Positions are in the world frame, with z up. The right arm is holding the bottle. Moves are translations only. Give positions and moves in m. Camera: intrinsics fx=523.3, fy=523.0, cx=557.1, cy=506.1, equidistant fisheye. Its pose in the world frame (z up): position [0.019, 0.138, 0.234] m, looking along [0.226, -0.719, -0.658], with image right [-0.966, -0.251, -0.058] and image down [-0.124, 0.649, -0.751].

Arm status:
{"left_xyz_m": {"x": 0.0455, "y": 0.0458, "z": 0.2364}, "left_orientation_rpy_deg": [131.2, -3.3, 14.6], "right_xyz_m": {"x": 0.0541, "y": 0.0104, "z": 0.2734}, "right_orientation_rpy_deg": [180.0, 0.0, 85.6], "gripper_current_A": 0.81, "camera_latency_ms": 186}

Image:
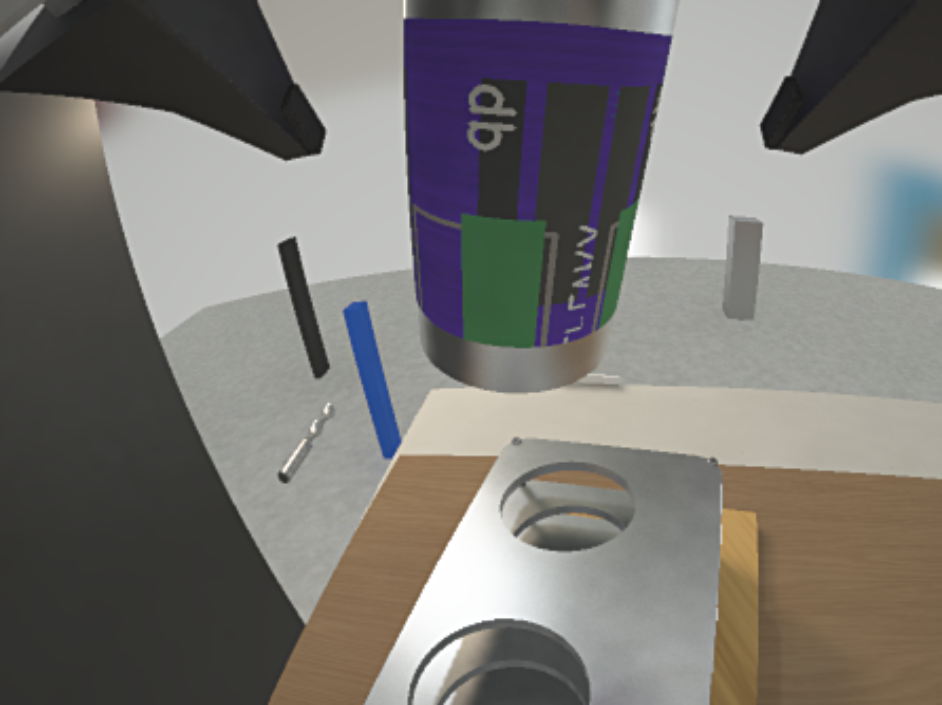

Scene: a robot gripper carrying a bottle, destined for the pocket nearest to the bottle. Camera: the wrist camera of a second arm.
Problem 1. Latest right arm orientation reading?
[180.0, 0.0, 85.6]
